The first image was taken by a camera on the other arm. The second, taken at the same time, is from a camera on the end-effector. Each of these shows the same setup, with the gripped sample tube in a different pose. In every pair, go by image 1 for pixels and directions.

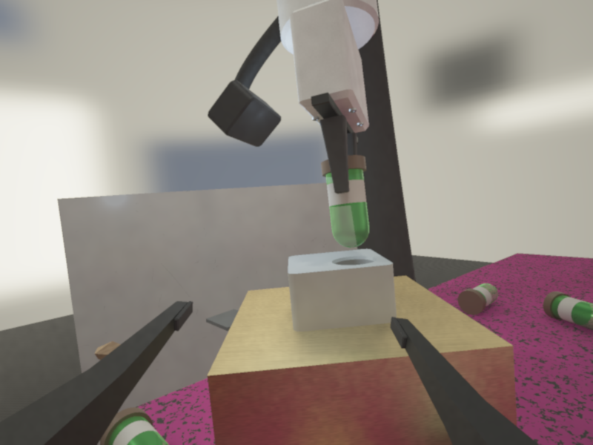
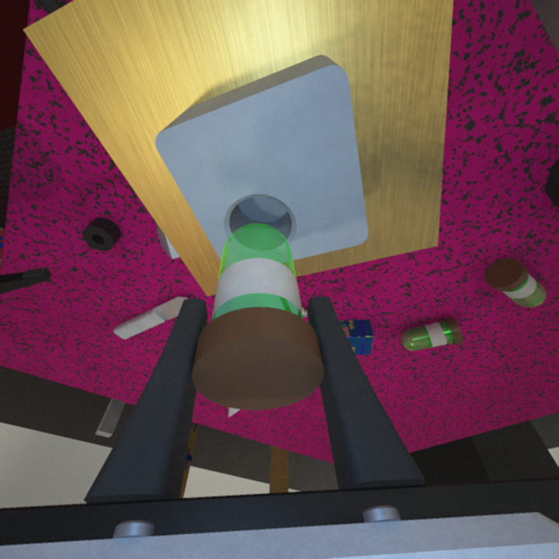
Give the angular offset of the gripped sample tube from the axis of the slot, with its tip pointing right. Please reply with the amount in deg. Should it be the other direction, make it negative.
2

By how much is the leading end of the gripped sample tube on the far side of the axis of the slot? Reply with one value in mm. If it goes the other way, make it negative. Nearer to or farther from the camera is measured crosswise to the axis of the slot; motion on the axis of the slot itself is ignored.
-0.7
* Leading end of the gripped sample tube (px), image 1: (352, 247)
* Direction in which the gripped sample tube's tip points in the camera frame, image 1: [0.11, 0.99, -0.03]

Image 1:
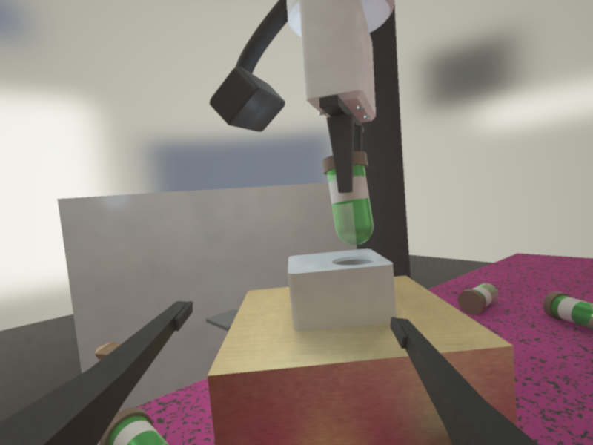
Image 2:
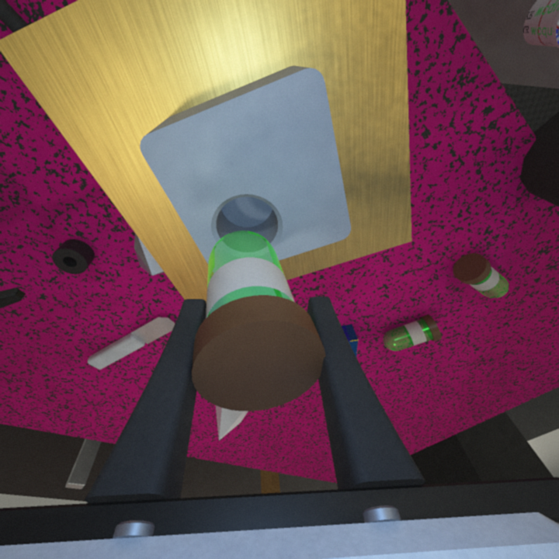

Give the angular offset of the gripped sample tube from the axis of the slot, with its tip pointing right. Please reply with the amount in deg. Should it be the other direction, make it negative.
4

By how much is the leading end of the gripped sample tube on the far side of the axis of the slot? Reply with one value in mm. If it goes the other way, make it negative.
-3.5
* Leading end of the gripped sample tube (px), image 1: (356, 244)
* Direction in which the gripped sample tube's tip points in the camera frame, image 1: [0.14, 0.99, -0.04]

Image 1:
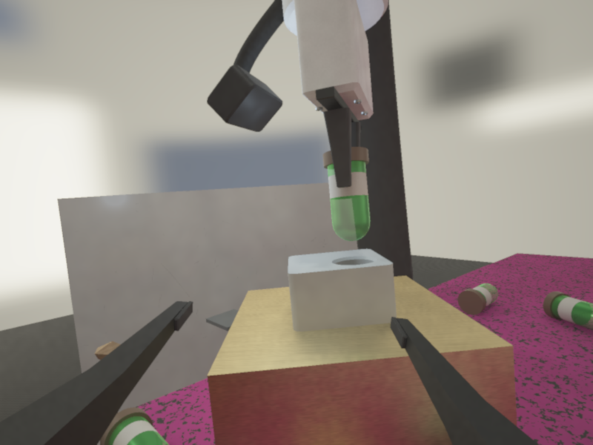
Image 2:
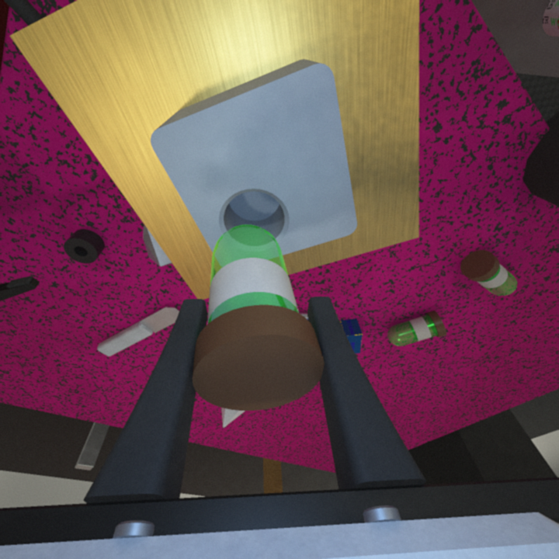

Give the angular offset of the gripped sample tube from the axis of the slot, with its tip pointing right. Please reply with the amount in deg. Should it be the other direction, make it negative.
0

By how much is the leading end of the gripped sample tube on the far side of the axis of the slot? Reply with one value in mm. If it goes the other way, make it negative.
-3.7
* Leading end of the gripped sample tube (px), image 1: (352, 240)
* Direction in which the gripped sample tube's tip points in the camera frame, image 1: [0.08, 1.00, -0.01]
